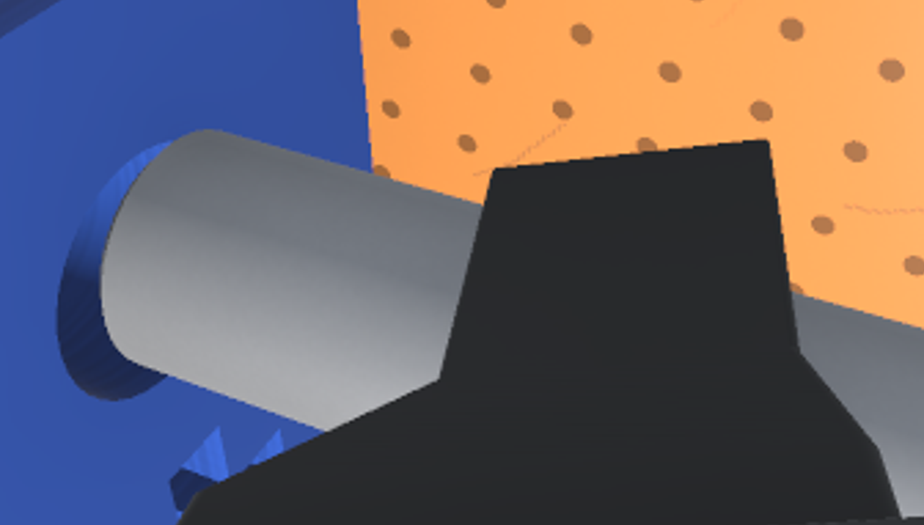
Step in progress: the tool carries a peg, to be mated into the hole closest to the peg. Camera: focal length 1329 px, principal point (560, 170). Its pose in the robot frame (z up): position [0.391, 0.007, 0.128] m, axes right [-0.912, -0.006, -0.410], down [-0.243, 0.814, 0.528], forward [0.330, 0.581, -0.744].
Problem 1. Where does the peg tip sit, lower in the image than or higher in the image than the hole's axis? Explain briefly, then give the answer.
Tip at (174, 244), hole at (153, 270)
Gap along the axis ≈ 0.2 mm
Pushed straight in, it lands at (173, 243)
Its miss has a component of 32.0 px toward the top of the picture
Scale that way ≈ 10.61 px/mm
Offset = 32.0 / 10.61 = 3.0 mm
Answer: higher
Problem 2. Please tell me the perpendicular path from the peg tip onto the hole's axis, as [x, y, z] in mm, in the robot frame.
[0.0, 0.9, 3.2]
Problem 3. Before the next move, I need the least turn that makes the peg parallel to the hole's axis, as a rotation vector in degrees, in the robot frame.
[0, 0, 0]
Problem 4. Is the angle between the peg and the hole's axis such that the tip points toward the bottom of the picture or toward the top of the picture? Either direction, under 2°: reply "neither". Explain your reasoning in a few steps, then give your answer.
Tip at (174, 244)
50 mm back along its center line: (662, 400)
If it were straight, that would be at (662, 400)
The difference has a component of 0.0 px toward the bottom of the picture
At about 12.07 px/mm, that's 0.0 / 12.07 = 0.0 mm
Its back end leans asin(0.0 / 50) = 0° that way
Answer: neither
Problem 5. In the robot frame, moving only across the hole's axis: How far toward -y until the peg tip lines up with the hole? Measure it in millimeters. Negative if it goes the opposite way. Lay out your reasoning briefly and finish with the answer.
Move toward the bottom of the picture ≈ 3.0 mm, along [0.00, 0.68, 0.73]
Move away from the viewer ≈ -1.5 mm, along [0.00, 0.73, -0.68]
y: 3.0 × 0.68 + -1.5 × 0.73 = 0.9 mm
Answer: -0.9
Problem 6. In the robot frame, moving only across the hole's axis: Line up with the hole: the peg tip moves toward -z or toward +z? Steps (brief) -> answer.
Move toward the bottom of the picture ≈ 3.0 mm, along [0.00, 0.68, 0.73]
Move away from the viewer ≈ -1.5 mm, along [0.00, 0.73, -0.68]
z: 3.0 × 0.73 + -1.5 × -0.68 = 3.2 mm
Answer: +z
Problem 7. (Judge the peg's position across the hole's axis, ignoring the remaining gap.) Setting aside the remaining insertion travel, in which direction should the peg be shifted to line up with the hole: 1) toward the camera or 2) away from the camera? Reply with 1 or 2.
1
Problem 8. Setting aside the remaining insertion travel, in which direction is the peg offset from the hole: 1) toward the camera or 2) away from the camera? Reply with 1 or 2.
2
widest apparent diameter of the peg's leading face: 217 px
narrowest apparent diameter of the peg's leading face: 124 px
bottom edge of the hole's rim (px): (105, 400)
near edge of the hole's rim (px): (70, 245)
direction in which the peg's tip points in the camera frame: [-0.91, -0.24, 0.33]
